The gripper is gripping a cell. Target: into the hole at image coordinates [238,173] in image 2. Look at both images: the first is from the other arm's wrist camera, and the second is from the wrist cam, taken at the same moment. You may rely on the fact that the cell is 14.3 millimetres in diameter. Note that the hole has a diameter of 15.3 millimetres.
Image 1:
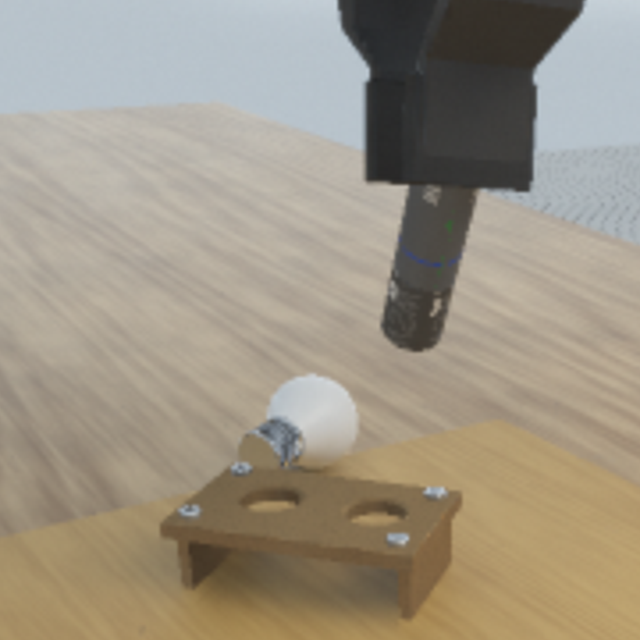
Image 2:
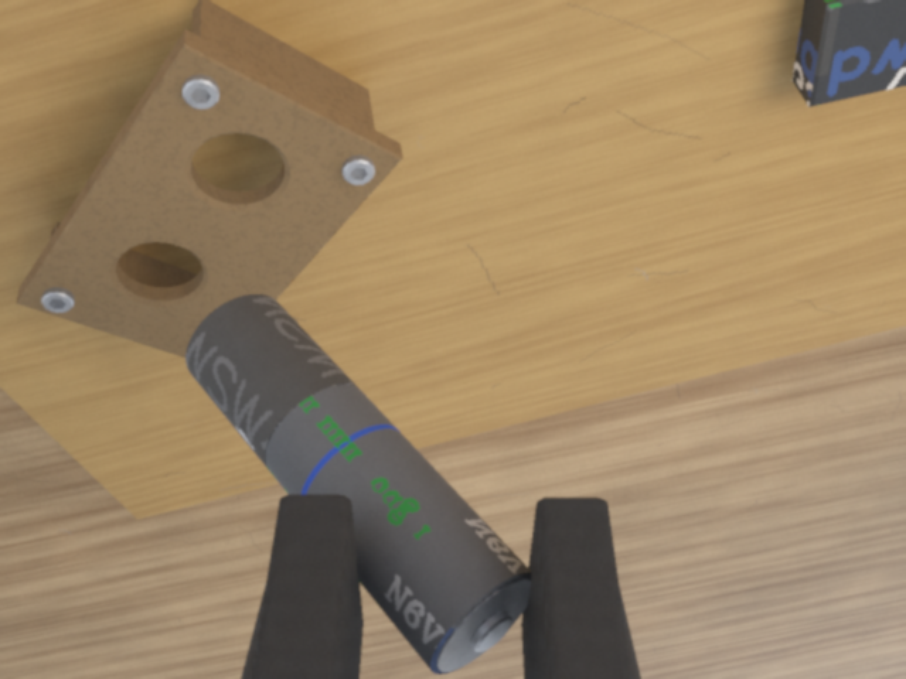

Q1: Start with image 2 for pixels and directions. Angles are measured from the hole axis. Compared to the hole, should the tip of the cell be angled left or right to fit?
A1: Right.

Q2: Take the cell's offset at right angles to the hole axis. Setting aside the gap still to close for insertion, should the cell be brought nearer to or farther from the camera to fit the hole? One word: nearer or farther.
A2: farther

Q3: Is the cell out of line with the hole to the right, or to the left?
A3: left

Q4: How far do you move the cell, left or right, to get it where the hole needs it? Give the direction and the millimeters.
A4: 0.9 mm right

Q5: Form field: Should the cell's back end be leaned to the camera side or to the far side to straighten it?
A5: The back end should be leaned 6° to the far side.
